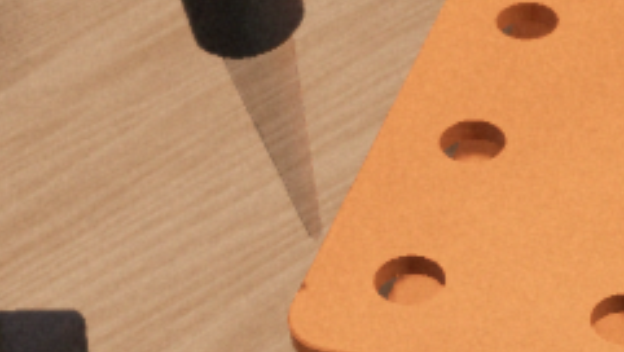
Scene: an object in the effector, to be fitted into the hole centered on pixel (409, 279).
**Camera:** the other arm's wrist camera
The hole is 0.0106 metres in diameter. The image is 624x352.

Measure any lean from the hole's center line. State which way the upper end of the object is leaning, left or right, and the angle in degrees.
Left, 8 degrees
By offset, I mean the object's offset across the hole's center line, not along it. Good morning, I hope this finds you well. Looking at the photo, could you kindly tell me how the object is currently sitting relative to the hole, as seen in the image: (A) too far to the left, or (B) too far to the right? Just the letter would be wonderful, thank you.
A
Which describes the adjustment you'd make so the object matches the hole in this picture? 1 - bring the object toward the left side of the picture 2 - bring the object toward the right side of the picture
2
